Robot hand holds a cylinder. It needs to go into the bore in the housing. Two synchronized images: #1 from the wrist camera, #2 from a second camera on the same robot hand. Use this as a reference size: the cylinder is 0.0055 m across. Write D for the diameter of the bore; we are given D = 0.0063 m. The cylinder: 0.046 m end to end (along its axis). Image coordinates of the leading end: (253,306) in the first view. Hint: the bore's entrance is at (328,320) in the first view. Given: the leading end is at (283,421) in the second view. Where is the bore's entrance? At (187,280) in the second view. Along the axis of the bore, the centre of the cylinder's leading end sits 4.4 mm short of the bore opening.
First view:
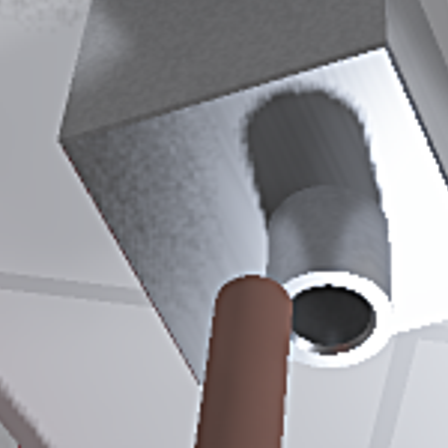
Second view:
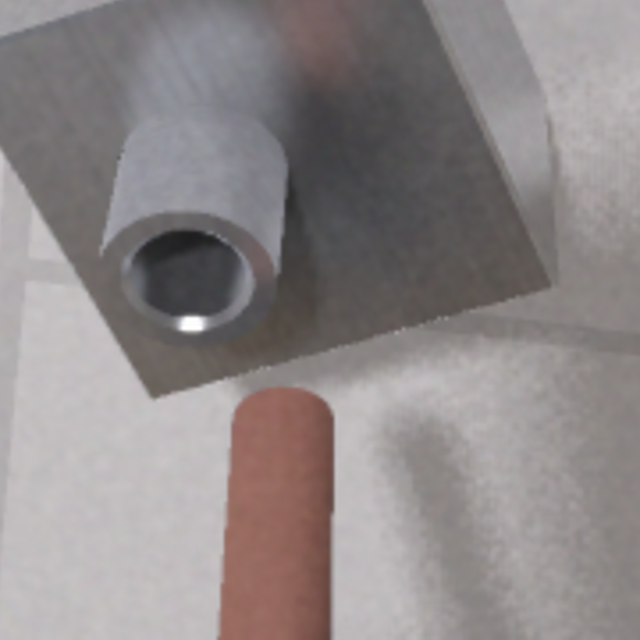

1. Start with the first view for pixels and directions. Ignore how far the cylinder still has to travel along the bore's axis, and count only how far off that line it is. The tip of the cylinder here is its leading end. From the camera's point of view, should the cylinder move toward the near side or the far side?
Toward the far side.
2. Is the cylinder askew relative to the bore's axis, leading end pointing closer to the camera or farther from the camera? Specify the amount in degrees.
4° farther
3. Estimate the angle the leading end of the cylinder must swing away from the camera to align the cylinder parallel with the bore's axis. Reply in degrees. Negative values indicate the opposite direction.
-4
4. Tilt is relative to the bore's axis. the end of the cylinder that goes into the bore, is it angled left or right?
right
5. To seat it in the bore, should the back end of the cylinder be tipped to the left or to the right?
right
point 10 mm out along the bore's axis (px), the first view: (328,431)
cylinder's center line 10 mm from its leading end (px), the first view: (242,414)
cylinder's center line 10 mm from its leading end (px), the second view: (276,584)
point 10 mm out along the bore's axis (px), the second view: (166,420)
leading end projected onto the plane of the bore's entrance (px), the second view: (288,361)
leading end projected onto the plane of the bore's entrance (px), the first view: (256,260)
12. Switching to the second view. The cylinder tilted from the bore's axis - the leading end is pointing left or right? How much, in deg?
2° left
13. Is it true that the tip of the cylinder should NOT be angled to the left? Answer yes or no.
yes
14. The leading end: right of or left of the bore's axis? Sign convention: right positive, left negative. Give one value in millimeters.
6
